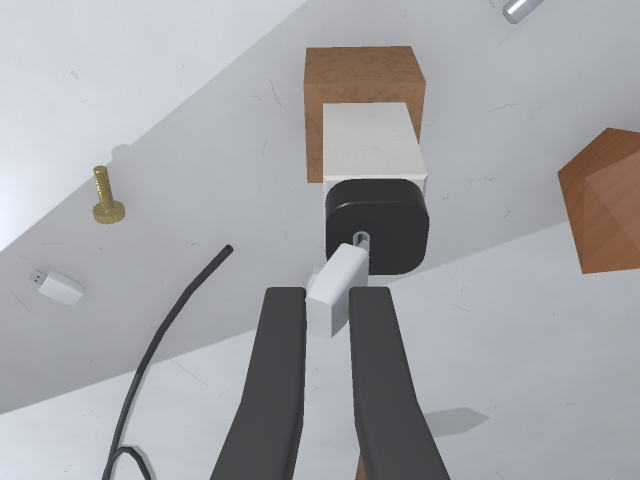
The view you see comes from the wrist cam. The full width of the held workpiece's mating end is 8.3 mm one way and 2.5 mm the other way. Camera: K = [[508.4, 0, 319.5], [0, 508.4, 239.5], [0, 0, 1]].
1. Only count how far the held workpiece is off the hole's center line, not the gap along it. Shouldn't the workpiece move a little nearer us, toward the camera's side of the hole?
No

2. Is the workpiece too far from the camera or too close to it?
Too close to the camera, by 1 mm.

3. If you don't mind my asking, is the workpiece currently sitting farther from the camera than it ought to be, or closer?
closer

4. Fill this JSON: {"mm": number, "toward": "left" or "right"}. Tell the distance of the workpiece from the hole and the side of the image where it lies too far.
{"mm": 1, "toward": "right"}

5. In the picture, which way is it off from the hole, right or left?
right

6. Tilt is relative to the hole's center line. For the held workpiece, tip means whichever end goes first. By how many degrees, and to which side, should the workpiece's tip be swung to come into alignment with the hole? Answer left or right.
26.4 degrees, left

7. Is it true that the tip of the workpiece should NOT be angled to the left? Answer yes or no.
no

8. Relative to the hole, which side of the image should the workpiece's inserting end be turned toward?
Left

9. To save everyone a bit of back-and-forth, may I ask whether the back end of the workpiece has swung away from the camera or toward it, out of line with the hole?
Toward
